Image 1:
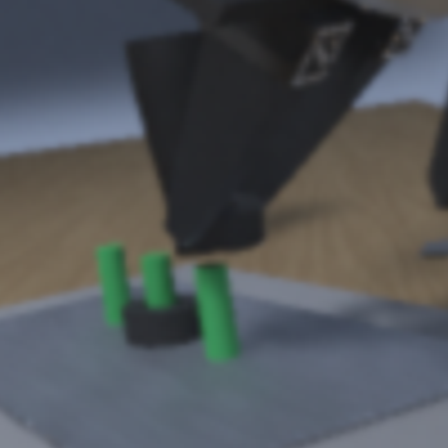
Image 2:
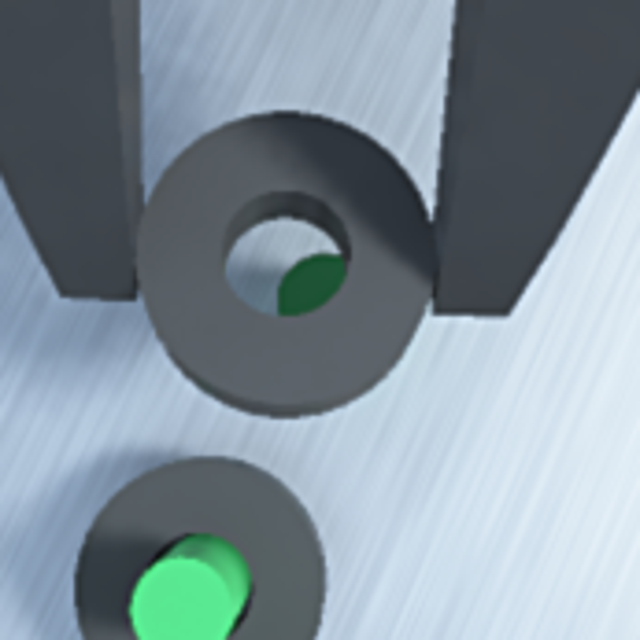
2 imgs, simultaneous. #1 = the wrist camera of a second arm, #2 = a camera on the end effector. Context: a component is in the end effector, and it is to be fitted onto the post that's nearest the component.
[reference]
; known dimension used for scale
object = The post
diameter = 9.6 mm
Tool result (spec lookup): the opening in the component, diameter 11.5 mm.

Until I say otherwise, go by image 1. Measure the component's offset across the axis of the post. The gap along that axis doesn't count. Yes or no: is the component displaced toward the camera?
No
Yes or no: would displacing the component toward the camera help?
Yes
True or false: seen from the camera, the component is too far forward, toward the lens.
False
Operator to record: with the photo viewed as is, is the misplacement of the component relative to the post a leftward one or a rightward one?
Rightward
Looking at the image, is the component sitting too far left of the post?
No
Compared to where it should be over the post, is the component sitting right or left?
right
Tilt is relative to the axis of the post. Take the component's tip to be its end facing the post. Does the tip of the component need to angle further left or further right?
Further right
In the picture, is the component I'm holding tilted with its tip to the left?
Yes
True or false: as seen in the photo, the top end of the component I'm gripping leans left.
False
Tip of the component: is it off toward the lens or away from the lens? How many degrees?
Away from the lens, 8°
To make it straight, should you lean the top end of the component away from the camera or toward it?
away
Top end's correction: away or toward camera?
away
